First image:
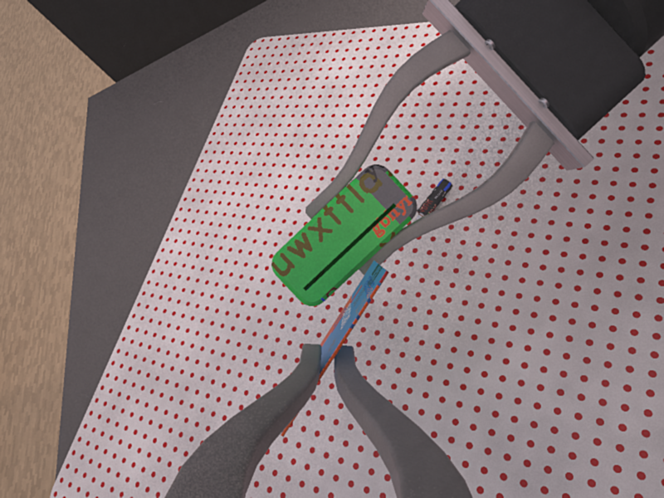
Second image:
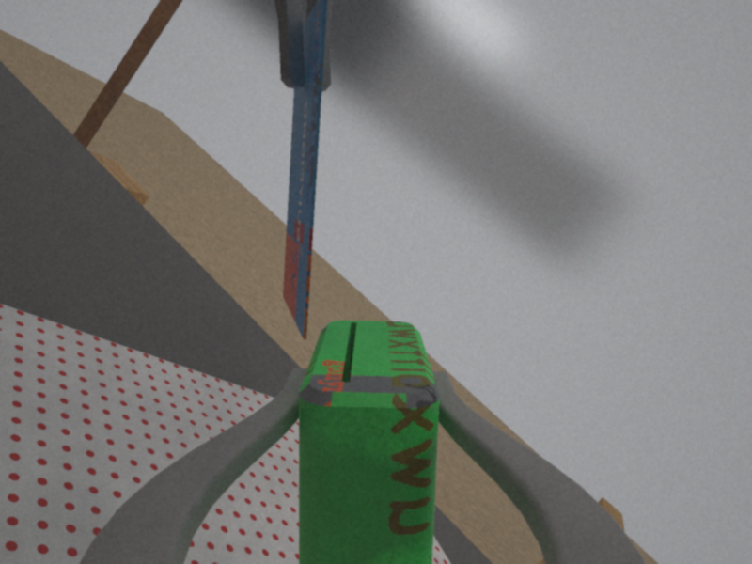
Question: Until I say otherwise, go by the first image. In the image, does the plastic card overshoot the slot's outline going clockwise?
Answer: No.

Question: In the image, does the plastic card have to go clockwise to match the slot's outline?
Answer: Yes.

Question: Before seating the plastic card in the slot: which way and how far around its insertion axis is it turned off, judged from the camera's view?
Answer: counterclockwise 14°

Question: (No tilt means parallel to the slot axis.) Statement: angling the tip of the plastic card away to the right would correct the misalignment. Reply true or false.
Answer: false

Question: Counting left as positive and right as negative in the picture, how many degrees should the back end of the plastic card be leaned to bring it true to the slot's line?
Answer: -2°

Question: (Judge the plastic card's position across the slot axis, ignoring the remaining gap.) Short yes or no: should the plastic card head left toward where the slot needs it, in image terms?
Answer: No

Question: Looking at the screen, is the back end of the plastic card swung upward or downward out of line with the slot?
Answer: upward

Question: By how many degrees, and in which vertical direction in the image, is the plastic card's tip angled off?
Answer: 2° down

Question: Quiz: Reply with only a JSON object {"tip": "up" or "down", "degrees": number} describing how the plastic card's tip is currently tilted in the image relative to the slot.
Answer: {"tip": "down", "degrees": 2}

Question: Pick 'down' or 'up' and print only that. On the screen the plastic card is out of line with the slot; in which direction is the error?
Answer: down

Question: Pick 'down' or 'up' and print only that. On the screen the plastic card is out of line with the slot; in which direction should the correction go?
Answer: up

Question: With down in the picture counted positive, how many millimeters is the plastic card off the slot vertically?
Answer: 28.6 mm

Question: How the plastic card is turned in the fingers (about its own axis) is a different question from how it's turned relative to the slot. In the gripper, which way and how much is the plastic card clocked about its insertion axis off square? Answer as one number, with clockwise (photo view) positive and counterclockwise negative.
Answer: 30°
